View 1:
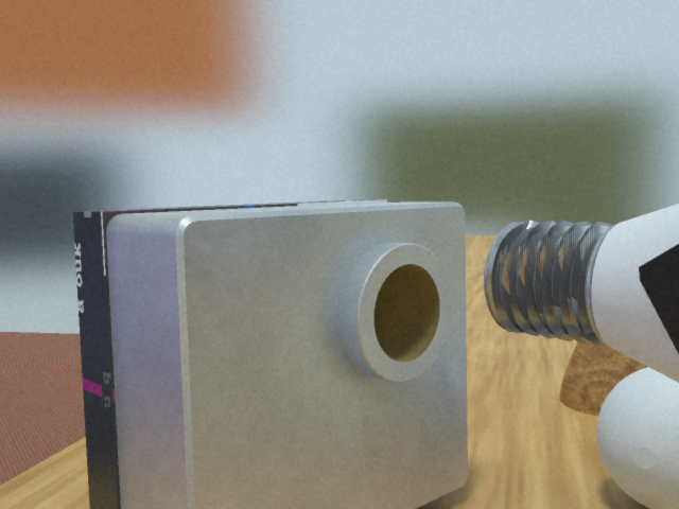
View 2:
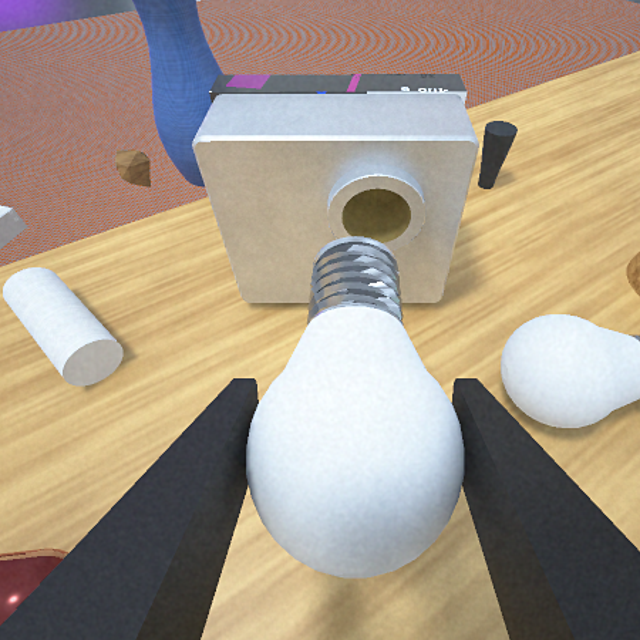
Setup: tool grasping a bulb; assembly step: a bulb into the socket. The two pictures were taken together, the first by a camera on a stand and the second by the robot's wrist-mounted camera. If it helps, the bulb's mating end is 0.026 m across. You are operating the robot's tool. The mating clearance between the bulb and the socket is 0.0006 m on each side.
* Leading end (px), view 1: (514, 276)
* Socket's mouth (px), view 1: (408, 313)
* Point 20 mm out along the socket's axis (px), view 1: (466, 321)
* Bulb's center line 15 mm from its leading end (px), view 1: (574, 281)
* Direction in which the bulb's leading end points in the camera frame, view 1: [-0.68, -0.05, 0.73]
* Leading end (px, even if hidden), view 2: (355, 266)
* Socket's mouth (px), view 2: (376, 218)
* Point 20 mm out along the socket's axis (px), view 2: (378, 253)
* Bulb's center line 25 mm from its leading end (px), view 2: (355, 334)
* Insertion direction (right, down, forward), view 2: [0.00, -0.75, 0.66]
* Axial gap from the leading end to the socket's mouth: 40 mm
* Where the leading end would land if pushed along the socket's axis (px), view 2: (355, 188)
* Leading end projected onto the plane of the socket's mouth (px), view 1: (386, 266)
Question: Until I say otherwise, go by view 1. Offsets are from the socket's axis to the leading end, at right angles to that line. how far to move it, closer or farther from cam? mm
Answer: farther, 11 mm
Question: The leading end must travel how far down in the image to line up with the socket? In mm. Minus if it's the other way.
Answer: 12
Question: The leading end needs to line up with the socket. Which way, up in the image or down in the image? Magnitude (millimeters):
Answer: 12 mm down
